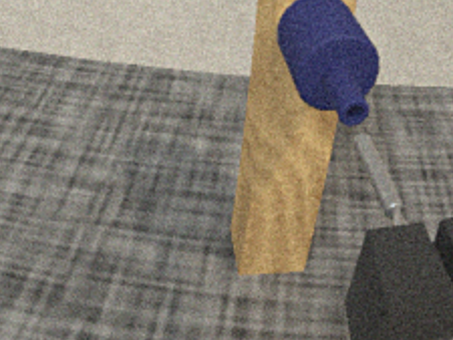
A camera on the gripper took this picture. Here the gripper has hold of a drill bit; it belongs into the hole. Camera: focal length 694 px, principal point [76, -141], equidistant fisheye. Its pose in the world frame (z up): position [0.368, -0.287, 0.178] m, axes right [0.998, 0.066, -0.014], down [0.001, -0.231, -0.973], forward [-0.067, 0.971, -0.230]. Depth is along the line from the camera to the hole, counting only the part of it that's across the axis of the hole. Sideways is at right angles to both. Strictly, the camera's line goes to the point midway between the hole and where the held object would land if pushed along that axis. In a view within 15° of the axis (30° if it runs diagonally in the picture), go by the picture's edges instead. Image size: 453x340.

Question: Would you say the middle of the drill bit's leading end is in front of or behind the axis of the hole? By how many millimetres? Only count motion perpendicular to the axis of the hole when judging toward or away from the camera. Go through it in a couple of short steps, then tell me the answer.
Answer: Leading end at [361, 139], hole at [354, 114]
Gap along the axis ≈ 6.3 mm
Pushed straight in, it lands at [353, 122]
Its miss has a component of 6.9 px away from the viewer
Scale that way ≈ 3.46 px/mm
Offset = 6.9 / 3.46 = 2.0 mm
Answer: Behind, 2.0 mm
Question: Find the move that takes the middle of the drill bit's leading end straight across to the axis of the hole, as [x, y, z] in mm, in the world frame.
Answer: [0.0, 0.0, 2.3]
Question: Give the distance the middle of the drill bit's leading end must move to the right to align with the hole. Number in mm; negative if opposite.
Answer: 1.2
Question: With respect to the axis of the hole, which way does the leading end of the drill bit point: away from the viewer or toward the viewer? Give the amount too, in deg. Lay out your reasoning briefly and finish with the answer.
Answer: If it were straight, the drill bit would be seen about 41° from end-on
It's seen about 41° from end-on
Its back end leans 41 - 41 = 0°
Answer: 0 deg
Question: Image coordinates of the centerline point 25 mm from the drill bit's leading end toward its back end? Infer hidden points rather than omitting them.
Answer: [398, 217]
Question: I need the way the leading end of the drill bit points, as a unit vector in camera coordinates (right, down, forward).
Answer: [0.07, -0.23, 0.97]
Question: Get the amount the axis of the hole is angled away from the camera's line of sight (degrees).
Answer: 39 deg
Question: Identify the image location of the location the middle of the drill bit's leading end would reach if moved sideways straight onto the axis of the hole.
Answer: [363, 130]
